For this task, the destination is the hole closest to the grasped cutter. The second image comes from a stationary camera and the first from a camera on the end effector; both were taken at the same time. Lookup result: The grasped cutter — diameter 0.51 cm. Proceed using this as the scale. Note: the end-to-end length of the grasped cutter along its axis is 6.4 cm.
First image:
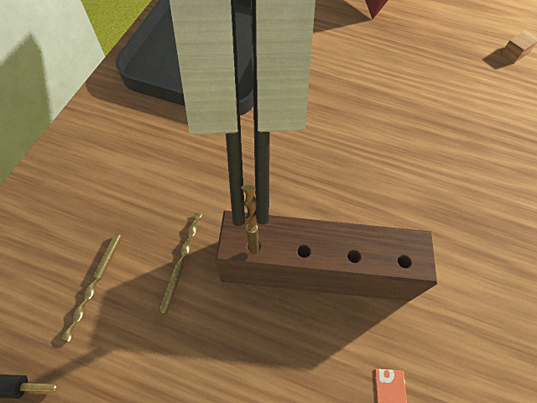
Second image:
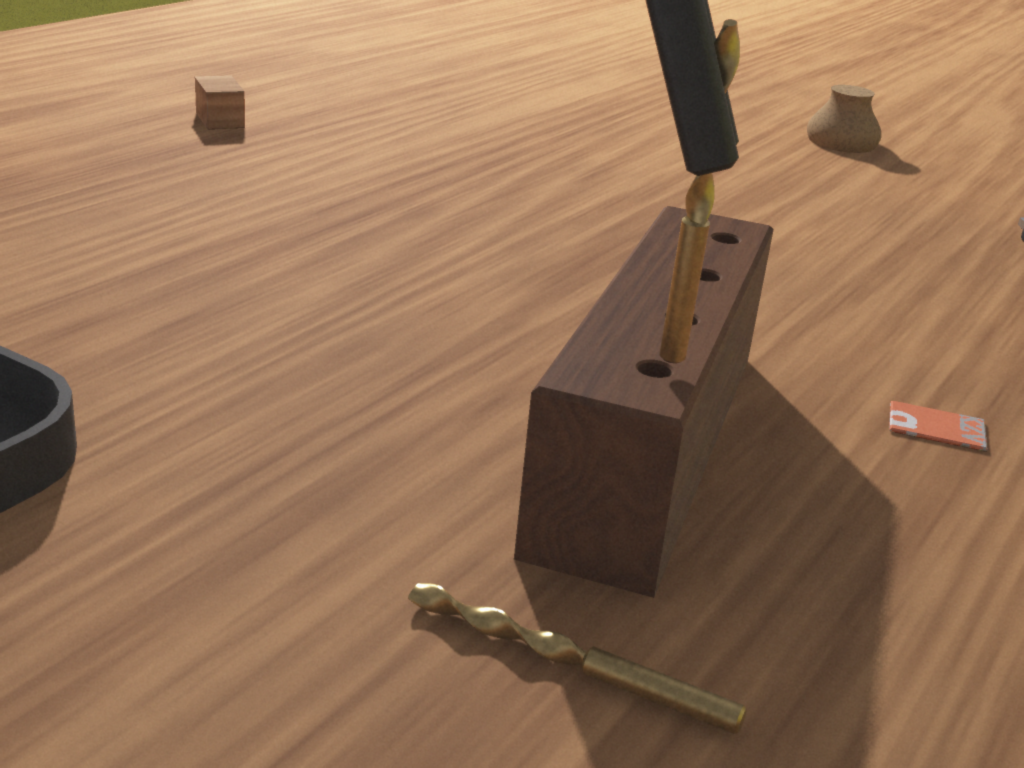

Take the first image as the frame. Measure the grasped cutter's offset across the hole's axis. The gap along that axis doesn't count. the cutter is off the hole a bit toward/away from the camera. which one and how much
toward, 3.0 mm
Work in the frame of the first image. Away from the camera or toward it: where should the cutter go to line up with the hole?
Away from it
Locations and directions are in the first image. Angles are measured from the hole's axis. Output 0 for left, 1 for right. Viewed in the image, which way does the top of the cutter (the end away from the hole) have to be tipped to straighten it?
1
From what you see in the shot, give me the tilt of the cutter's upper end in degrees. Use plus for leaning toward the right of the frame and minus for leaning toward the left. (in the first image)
-2°
